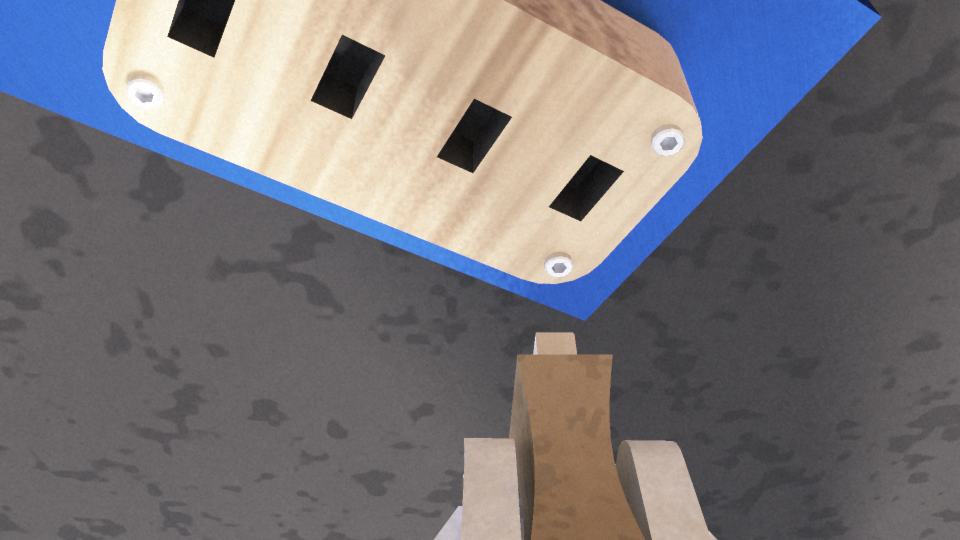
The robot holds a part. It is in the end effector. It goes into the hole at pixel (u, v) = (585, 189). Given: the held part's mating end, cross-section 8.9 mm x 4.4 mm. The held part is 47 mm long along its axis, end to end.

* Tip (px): (551, 356)
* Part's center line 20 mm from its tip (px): (567, 510)
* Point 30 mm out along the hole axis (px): (614, 366)
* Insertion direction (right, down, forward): [-0.01, -0.71, 0.70]
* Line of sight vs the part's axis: 51.1°
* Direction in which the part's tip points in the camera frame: [-0.02, -0.72, 0.70]
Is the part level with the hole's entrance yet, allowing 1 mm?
No
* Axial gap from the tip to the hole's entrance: 22.9 mm
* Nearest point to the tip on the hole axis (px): (606, 317)
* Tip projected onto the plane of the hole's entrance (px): (538, 227)
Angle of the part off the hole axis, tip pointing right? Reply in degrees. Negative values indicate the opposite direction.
-0.6
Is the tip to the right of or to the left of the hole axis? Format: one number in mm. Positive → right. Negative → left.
-6.9
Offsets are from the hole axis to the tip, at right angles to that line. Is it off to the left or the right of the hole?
left
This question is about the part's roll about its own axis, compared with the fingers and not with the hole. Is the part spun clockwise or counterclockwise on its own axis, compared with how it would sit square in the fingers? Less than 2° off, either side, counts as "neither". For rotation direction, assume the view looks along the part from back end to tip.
neither
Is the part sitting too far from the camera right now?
Yes
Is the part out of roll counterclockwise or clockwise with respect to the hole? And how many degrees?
Counterclockwise, 27.8°
